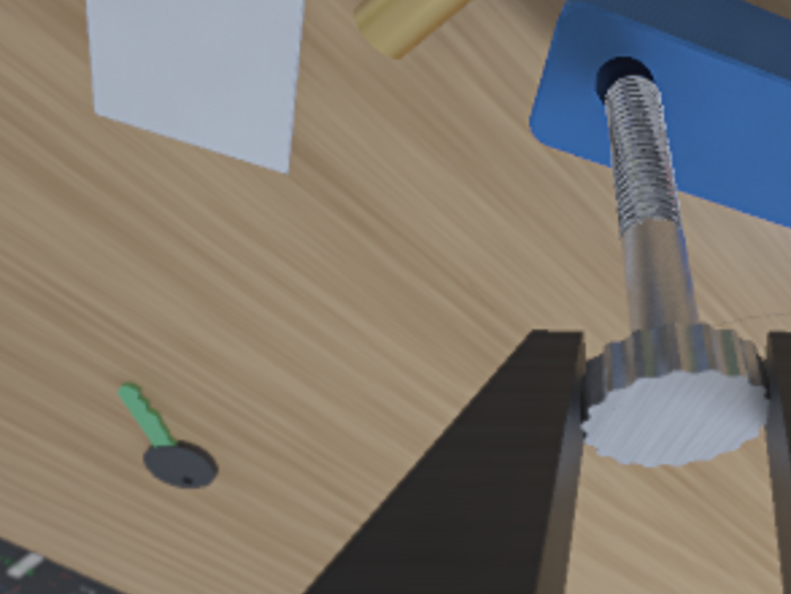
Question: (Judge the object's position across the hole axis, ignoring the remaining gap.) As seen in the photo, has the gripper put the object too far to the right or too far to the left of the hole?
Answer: It has put it too far to the right.
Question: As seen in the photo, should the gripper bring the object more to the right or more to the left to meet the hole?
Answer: It should bring it more to the left.
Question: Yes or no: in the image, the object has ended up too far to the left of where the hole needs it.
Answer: No
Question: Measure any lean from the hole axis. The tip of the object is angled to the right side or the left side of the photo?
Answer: It is angled to the left side.
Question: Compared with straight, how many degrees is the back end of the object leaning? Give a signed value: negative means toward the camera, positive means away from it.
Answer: +13°
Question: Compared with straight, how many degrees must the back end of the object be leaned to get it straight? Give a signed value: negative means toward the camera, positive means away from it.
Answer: -13°
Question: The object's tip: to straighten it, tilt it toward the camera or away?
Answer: Away, by 13°.
